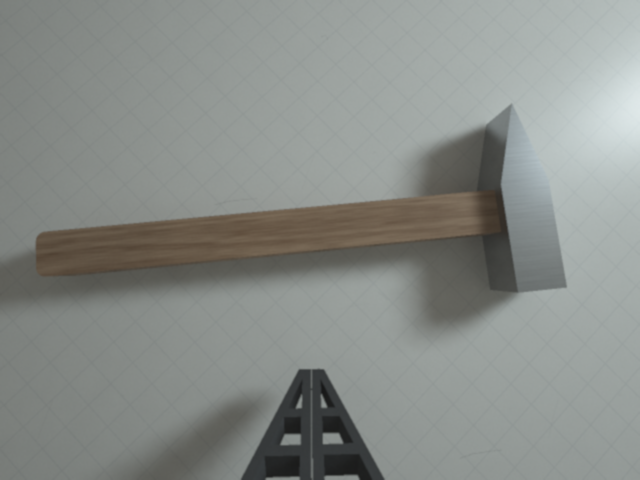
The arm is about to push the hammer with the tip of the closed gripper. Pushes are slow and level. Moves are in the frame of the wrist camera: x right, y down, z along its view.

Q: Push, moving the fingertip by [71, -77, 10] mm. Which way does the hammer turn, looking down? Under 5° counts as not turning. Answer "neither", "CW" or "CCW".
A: CW
